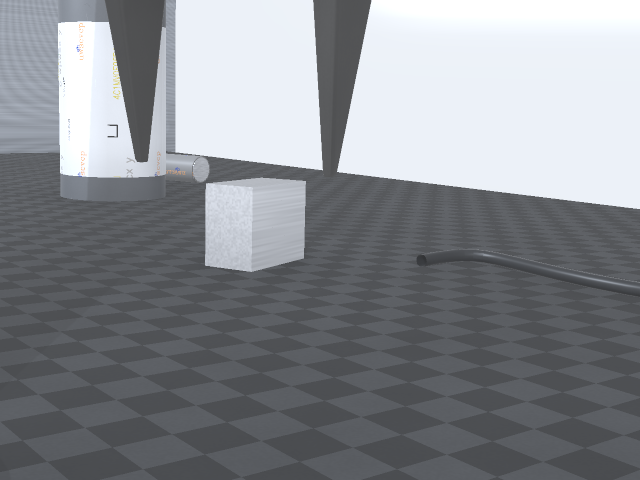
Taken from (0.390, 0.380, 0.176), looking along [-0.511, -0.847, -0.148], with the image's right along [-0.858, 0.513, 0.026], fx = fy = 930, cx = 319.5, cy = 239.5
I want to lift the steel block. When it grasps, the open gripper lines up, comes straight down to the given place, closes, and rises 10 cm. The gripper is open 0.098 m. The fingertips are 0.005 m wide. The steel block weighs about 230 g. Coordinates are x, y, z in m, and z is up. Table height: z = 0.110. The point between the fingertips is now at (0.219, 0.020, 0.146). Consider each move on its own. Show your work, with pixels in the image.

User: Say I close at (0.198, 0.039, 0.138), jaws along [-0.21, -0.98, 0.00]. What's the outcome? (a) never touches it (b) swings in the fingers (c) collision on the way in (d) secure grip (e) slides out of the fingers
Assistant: Open fingertips: (263, 181) and (332, 204)
Their height above the table: 0.028 m
Way in: clear.
The fingers overlap it by 0.005 m from their tips.
They meet a corner or a slope.
That's too steep for friction to hold.
Answer: e

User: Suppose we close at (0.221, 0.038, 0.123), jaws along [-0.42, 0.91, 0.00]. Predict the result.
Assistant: Open fingertips: (157, 217) and (344, 240)
Their height above the table: 0.013 m
Way in: clear.
The fingers overlap it by 0.019 m from their tips.
Width at the pads: 0.022 m
Once gripped, the pads press on it head-on.
Weight: about 230 g
Center of mass: (256, 222), 0.000 m horizontally from the middle of where it's gripped
The pads can hold that.
Answer: It's held firmly, and lifts cleanly.

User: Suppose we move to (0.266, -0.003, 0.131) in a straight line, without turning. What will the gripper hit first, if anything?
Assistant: Path of the gripper's tip: (229, 168) to (105, 203)
Height above the table: 0.036 m to 0.021 m
After 0.022 m, a finger hits the steel block at (270, 184).
Answer: The steel block

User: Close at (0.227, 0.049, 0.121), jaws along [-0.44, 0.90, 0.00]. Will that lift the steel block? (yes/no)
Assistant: Open fingertips: (151, 226) and (347, 251)
Their height above the table: 0.011 m
Way in: clear.
The fingers overlap it by 0.022 m from their tips.
Width at the pads: 0.022 m
Once gripped, the pads press on it head-on.
Weight: about 230 g
Center of mass: (256, 222), 0.010 m horizontally from the middle of where it's gripped
The pads can hold that.
Answer: yes

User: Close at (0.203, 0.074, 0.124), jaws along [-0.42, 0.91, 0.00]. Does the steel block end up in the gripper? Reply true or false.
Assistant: Open fingertips: (228, 223) and (438, 249)
Their height above the table: 0.014 m
Way in: clear.
The fingers overlap it by 0.019 m from their tips.
Width at the pads: 0.021 m
Once gripped, the pads press on it head-on.
Weight: about 230 g
Center of mass: (256, 222), 0.001 m horizontally from the middle of where it's gripped
The pads can hold that.
Answer: true
